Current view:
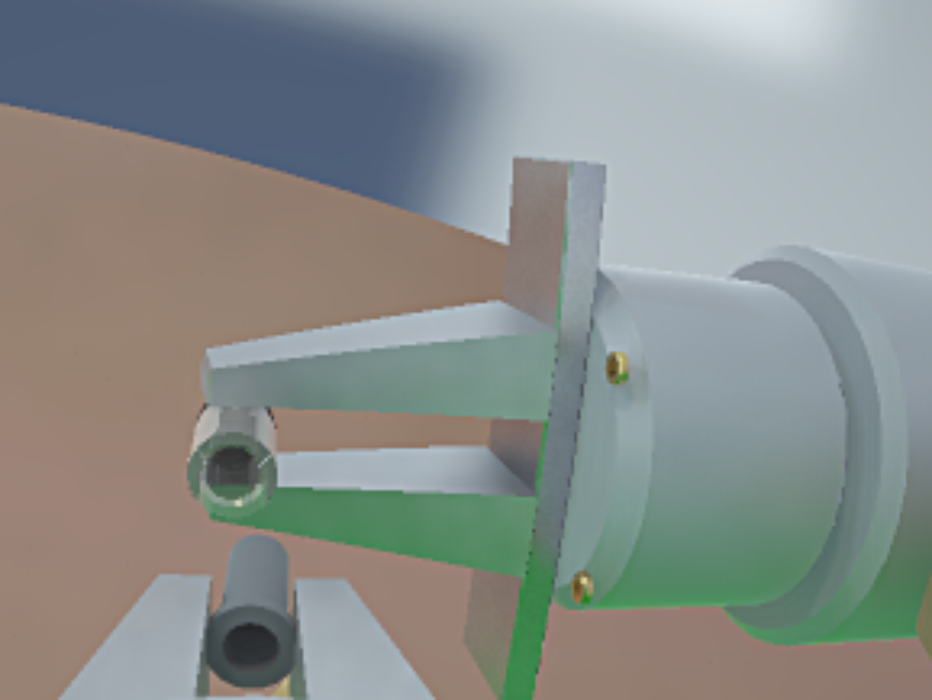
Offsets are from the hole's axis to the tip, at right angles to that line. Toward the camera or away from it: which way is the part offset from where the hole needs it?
Away

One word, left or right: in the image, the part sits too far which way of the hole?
right

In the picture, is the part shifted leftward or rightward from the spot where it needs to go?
It's shifted rightward.

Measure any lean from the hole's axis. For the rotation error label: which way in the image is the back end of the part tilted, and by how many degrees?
Left, 2°
